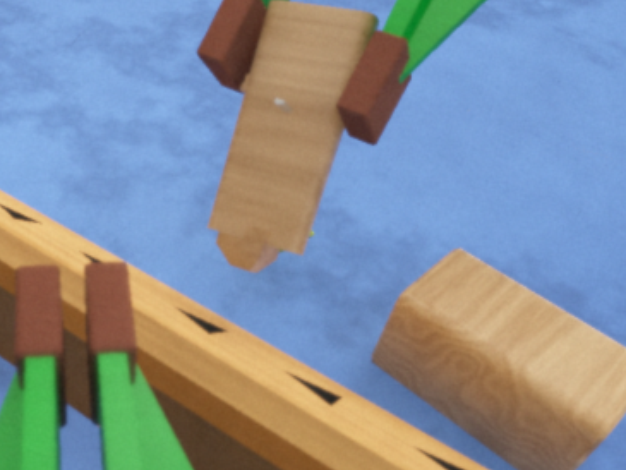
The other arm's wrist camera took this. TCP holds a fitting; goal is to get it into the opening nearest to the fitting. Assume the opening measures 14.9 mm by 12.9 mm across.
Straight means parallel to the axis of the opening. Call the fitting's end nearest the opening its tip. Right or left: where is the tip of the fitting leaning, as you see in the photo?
right
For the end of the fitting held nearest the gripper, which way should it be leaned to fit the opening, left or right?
right
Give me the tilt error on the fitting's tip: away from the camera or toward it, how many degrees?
Toward the camera, 3°
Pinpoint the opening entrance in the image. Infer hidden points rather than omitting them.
(203, 323)
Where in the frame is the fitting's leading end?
(245, 269)
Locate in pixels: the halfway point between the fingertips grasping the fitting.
(285, 100)
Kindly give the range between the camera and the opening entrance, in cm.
17.8 cm
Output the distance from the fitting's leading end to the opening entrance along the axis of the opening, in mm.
16.1
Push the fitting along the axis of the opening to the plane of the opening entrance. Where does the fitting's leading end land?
(212, 333)
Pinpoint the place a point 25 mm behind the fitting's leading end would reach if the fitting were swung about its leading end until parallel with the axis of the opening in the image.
(298, 167)
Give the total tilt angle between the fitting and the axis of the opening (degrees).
11
